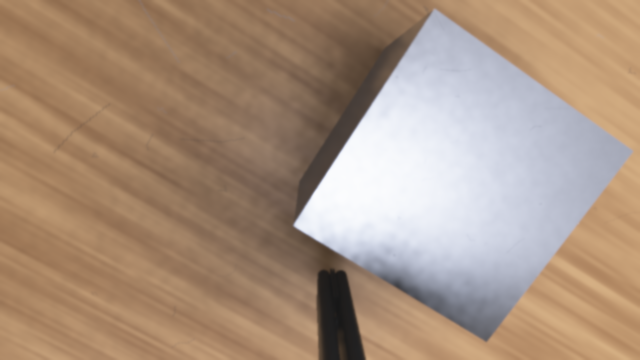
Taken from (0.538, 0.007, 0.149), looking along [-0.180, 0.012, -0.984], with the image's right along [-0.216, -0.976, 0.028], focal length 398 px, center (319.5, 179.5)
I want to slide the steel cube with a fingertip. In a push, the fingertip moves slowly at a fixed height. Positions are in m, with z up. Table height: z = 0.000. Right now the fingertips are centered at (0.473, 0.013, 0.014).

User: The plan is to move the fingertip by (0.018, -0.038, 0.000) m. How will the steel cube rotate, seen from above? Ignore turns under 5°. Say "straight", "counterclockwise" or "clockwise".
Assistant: counterclockwise

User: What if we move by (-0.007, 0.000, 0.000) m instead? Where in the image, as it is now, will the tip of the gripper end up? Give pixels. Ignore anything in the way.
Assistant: (335, 304)

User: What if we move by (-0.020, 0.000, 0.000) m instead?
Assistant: (342, 335)
